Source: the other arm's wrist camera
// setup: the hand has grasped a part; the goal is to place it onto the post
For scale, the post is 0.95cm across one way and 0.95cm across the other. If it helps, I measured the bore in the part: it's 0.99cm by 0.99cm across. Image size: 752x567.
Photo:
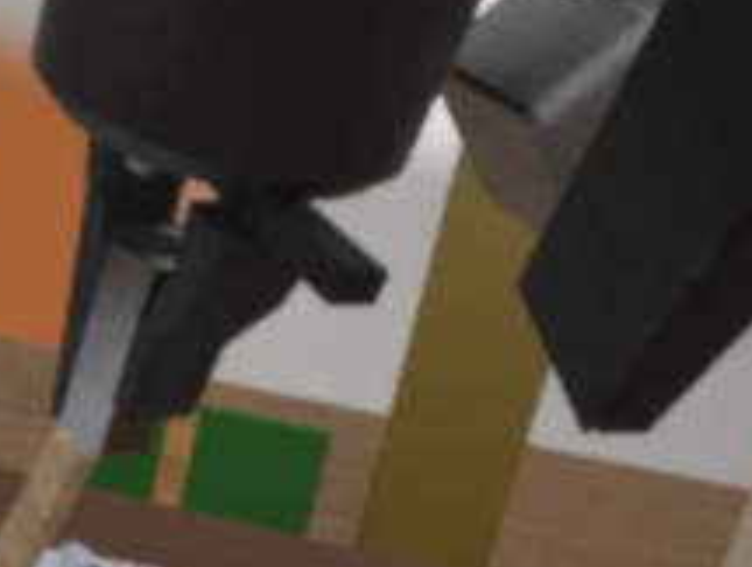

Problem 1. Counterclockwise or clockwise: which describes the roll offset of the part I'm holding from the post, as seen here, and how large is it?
Clockwise, 29°.
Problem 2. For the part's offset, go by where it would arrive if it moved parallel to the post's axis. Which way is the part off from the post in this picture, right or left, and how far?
Right, 3.9 mm
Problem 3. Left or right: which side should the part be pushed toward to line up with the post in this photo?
left
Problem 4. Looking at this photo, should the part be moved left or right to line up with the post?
It should be moved left.
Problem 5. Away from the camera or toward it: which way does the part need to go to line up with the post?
away
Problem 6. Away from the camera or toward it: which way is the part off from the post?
toward
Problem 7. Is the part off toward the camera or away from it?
toward
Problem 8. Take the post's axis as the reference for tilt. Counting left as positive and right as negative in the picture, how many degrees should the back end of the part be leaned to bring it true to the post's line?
-9°
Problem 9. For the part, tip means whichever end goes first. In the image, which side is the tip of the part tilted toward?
Right
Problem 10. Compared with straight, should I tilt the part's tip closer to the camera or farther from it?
Closer to the camera.
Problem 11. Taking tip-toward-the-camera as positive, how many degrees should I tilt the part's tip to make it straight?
10 degrees
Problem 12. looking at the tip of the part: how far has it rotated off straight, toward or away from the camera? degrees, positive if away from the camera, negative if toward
+10°
